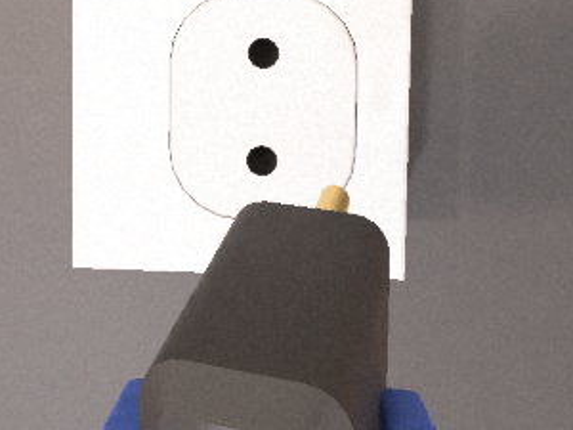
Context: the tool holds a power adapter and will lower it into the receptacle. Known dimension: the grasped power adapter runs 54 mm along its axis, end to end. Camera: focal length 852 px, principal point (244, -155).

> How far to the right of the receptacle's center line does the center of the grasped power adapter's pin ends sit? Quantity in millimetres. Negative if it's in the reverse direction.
10.4

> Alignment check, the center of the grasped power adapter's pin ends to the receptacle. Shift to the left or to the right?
left
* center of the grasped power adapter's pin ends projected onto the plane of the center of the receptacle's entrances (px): (325, 181)

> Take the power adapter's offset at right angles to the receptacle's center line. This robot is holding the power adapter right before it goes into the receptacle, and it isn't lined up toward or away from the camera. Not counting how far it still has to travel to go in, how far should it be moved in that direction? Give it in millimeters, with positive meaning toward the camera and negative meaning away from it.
+13.4 mm

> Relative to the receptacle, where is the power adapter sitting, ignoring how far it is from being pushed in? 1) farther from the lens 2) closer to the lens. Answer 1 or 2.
1
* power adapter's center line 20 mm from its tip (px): (307, 349)
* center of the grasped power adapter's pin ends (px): (334, 262)
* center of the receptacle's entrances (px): (262, 107)
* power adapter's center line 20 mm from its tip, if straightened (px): (344, 353)

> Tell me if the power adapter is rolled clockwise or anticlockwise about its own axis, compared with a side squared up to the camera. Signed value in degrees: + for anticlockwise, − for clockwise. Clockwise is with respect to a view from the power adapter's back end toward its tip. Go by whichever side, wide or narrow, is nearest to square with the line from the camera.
15
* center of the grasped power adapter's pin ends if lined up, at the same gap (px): (258, 172)
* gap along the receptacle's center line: 25.5 mm
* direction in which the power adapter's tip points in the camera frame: [0.26, -0.06, 0.96]
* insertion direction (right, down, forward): [0.04, -0.06, 1.00]
